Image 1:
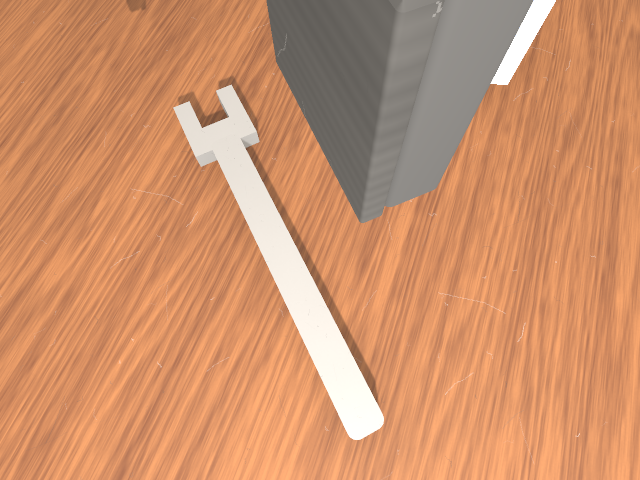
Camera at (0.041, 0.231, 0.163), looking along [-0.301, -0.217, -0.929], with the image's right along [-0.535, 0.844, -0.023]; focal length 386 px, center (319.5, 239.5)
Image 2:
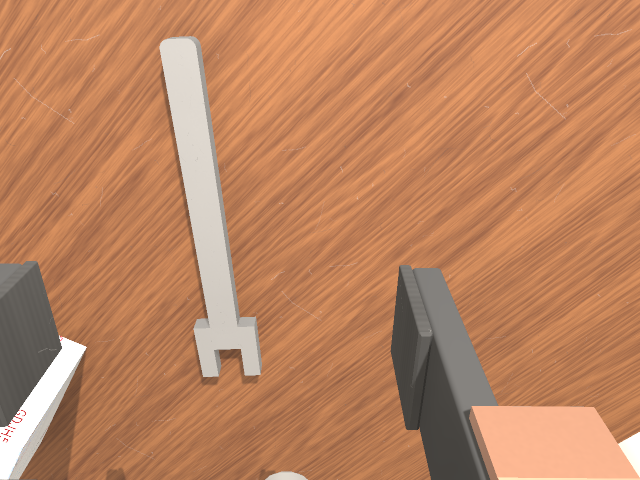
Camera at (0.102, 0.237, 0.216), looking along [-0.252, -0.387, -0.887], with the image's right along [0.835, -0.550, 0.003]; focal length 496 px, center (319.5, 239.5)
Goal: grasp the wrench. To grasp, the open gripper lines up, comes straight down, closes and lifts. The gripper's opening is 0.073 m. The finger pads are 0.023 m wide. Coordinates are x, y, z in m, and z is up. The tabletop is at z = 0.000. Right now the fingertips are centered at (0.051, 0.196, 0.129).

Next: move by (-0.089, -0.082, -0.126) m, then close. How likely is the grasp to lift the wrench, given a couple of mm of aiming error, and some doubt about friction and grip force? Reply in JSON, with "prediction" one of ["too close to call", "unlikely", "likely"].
{"prediction": "likely"}
